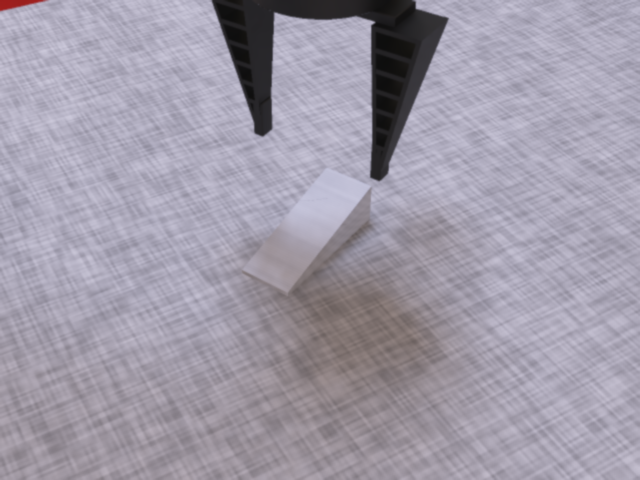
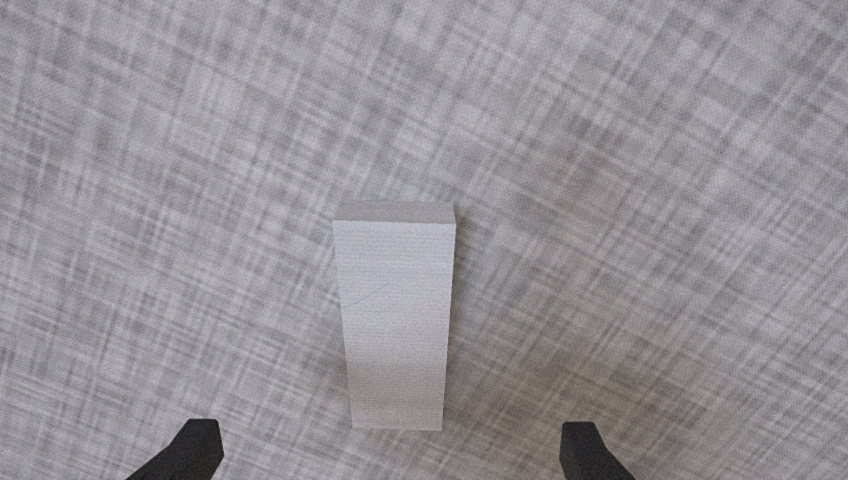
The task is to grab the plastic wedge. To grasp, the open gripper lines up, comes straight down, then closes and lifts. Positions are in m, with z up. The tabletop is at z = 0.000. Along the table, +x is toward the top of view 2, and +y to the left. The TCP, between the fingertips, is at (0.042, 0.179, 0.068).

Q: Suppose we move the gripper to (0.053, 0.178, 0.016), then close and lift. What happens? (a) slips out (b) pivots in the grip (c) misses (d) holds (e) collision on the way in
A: d

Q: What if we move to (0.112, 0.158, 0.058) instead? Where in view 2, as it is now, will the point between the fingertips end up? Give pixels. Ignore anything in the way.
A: (495, 103)

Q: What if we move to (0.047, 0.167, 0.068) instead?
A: (443, 420)
